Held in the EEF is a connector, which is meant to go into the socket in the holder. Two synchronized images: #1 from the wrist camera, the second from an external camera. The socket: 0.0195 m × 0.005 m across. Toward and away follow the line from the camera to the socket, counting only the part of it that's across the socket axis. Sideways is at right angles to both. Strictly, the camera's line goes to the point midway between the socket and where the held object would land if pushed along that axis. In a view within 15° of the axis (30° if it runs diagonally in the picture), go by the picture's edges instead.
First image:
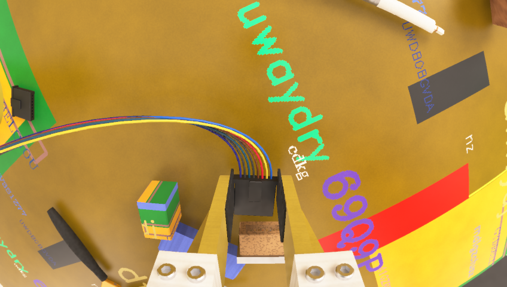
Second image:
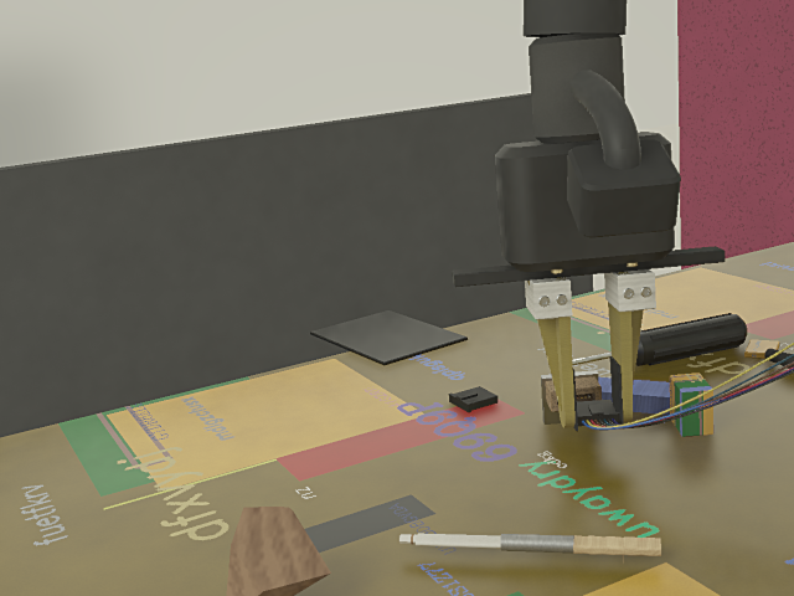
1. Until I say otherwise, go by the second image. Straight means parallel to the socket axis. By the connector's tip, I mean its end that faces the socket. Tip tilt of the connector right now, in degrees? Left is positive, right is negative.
-2.7°

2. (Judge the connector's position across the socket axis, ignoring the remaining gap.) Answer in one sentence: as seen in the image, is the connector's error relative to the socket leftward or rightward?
Its error is rightward.

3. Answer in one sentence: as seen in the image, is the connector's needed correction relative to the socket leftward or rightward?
Its needed correction is leftward.

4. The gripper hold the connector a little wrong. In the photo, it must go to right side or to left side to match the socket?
Left side
